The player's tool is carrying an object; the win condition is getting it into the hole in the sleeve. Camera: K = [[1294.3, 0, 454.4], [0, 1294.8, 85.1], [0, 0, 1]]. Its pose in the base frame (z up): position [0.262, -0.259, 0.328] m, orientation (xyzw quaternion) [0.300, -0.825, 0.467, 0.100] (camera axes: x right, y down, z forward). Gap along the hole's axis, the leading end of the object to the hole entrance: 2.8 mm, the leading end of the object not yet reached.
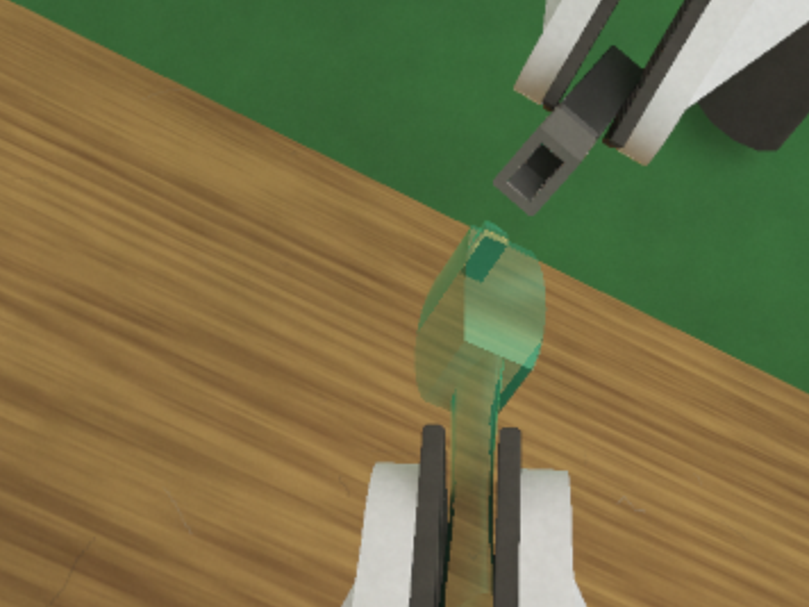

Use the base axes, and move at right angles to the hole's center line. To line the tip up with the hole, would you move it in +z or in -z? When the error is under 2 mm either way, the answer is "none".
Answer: +z
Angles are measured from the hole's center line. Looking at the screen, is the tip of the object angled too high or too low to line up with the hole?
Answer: Too high
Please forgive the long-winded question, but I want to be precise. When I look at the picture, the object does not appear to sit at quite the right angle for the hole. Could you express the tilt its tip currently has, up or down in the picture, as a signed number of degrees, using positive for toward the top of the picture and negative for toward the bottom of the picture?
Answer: +13°
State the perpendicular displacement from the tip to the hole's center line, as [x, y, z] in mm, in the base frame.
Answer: [-0.7, -1.0, 7.8]
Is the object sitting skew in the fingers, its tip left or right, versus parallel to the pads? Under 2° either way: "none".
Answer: none
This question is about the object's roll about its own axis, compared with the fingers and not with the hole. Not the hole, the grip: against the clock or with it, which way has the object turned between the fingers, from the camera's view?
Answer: with
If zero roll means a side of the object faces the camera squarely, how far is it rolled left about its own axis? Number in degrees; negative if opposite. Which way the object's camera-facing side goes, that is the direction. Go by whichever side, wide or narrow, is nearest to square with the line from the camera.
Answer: -26
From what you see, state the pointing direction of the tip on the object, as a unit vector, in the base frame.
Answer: [0.36, -0.93, -0.08]
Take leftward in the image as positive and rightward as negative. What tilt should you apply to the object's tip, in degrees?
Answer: -17°
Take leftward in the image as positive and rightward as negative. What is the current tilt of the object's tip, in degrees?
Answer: 17°
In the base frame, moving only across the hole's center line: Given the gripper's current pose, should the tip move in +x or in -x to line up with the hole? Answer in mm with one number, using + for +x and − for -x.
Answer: -0.7
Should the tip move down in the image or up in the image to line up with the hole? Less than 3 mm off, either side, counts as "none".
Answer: up
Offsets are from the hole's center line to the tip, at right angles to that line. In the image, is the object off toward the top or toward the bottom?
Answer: Bottom
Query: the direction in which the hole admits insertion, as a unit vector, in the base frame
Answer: [0.00, -0.99, -0.12]
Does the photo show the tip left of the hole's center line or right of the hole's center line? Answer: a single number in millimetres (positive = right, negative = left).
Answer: -4.7
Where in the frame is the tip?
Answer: (484, 230)
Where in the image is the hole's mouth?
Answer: (535, 172)
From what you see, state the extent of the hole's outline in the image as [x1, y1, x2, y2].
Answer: [507, 143, 563, 201]
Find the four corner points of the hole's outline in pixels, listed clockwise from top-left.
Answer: (541, 143), (563, 162), (529, 201), (507, 182)
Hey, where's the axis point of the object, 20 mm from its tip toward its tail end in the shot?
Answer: (478, 359)
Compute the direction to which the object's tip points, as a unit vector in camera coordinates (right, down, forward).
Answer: [0.05, -0.51, 0.86]
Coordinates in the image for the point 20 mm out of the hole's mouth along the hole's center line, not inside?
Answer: (473, 247)
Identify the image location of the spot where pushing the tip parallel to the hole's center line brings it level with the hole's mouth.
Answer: (493, 220)
